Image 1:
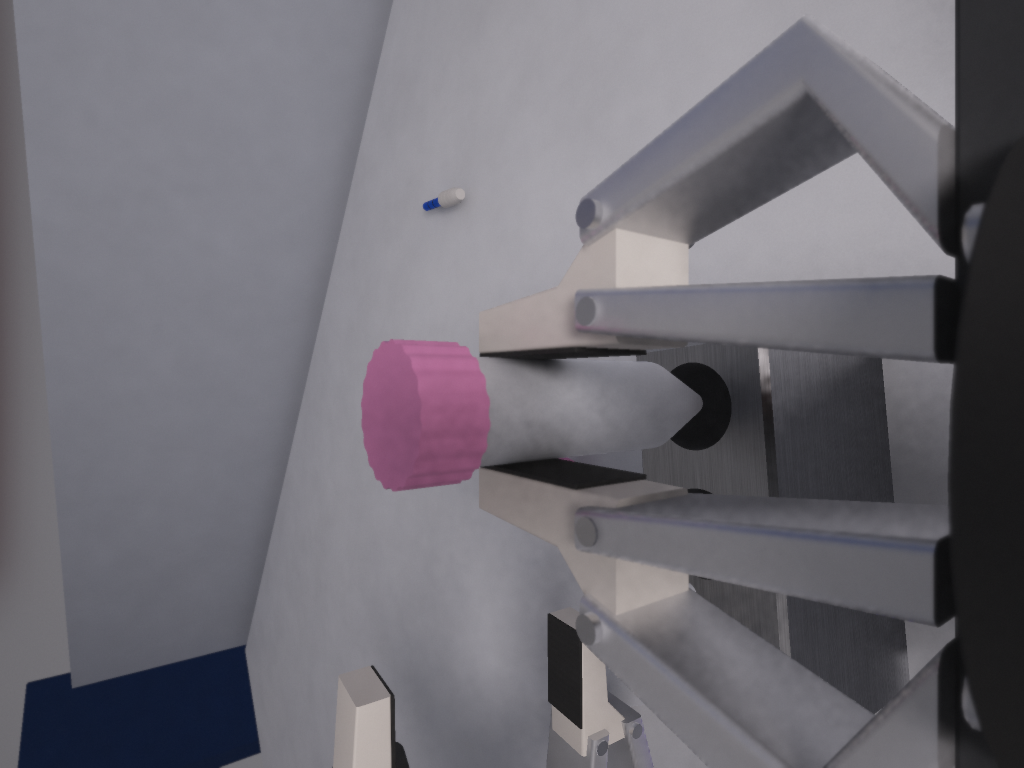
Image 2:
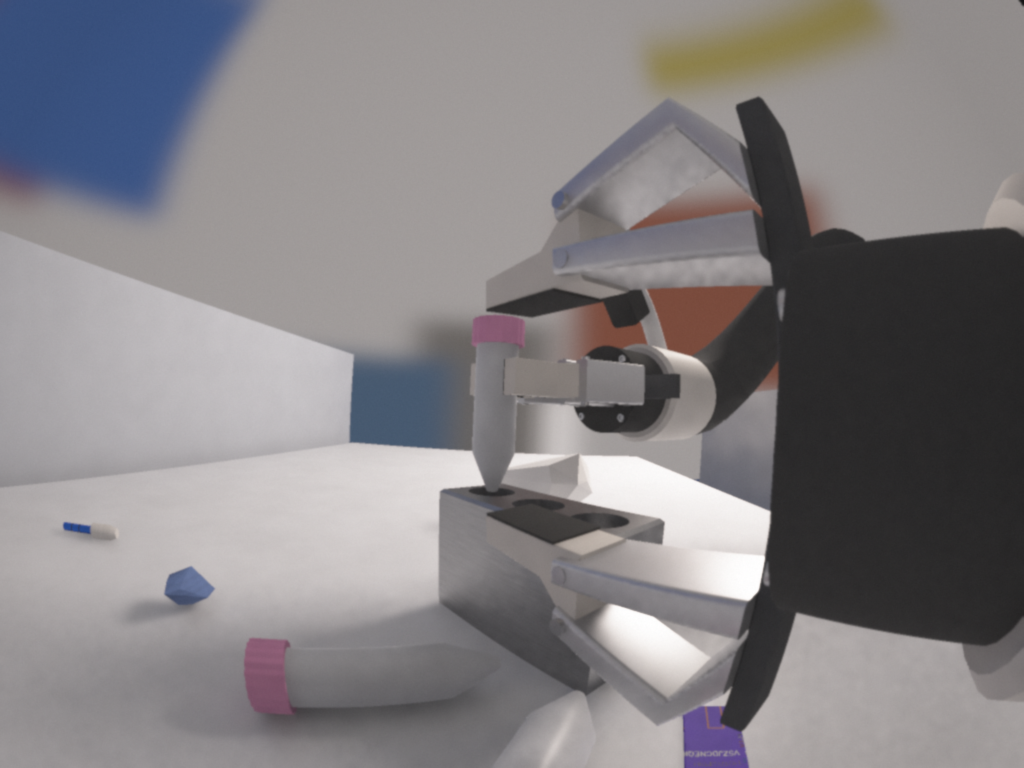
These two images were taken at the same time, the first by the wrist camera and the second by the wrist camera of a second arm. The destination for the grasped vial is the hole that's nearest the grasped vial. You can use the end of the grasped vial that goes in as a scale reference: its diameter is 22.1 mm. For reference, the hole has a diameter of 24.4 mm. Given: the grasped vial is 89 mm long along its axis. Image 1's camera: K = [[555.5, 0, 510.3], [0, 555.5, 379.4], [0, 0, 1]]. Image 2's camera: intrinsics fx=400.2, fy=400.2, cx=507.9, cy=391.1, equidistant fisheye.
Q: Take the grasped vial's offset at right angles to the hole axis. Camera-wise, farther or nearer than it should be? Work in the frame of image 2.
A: Farther
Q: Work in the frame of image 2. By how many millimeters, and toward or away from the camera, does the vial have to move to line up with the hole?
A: 1.2 mm toward the camera.
